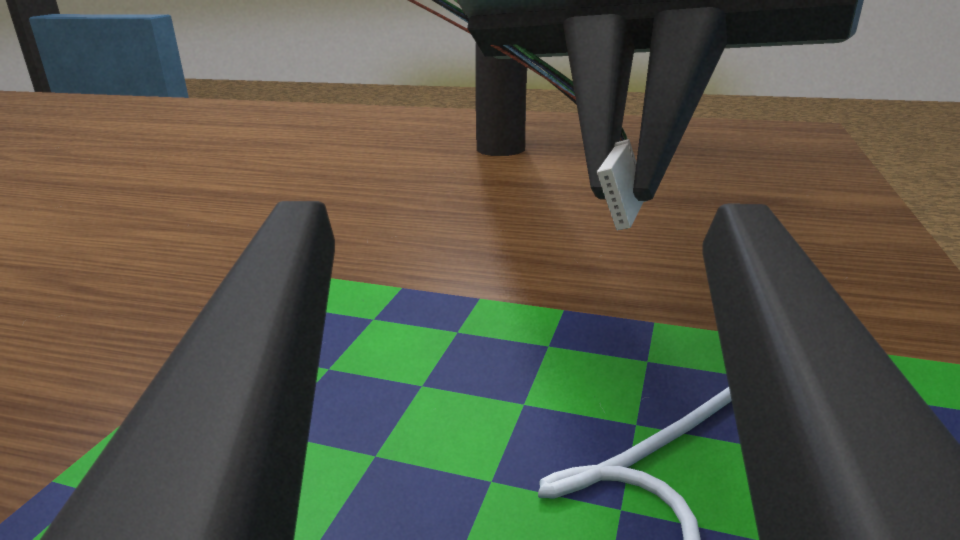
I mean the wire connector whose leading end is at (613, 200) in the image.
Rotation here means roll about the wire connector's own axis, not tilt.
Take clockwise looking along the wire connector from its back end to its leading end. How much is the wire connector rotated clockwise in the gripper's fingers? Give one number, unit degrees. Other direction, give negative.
16
